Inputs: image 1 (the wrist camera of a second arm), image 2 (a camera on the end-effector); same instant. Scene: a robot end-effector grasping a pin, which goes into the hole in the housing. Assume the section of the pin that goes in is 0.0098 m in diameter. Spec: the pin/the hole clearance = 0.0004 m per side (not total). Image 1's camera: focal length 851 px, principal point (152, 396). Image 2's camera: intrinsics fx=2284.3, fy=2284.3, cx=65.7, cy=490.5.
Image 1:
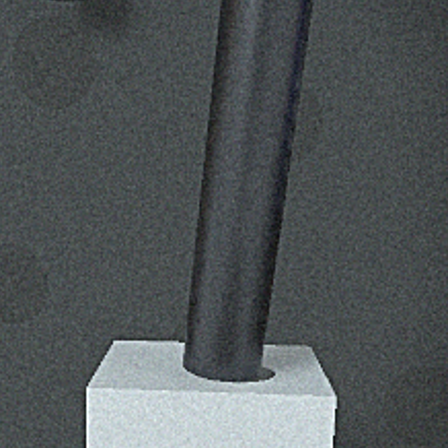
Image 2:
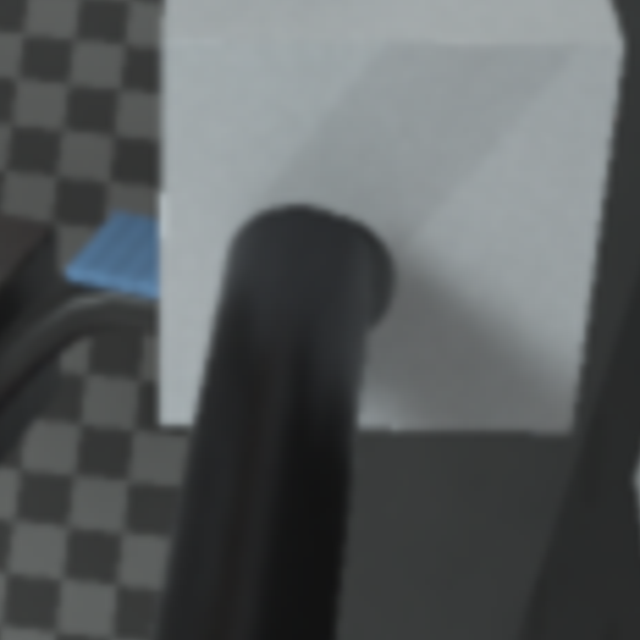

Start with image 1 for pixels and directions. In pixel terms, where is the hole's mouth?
(233, 372)

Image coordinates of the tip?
(221, 367)

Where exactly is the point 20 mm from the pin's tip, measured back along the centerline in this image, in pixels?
(241, 205)

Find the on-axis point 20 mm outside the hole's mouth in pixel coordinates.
(240, 209)

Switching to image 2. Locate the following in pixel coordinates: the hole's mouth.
(316, 282)

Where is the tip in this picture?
(299, 267)

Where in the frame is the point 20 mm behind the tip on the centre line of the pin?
(270, 460)

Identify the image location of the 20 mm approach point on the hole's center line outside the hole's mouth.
(326, 455)

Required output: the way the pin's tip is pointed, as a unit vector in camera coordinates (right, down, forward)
[0.16, -0.64, 0.75]

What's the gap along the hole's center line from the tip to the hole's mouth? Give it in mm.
0.8 mm

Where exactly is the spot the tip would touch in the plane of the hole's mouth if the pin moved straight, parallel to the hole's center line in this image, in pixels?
(299, 261)

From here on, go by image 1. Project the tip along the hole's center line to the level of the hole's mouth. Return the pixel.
(221, 374)

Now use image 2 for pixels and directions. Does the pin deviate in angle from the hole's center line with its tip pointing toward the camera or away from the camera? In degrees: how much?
4° toward

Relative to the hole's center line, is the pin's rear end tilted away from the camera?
yes

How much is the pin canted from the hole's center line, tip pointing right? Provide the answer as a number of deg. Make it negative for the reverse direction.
6

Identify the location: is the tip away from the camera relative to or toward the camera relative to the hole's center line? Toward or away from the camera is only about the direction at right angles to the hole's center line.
toward

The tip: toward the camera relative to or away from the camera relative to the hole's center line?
toward

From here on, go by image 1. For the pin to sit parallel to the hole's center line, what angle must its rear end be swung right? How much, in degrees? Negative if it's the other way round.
-5

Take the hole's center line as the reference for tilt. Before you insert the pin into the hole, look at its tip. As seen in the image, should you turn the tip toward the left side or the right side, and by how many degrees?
The right side, 5 degrees
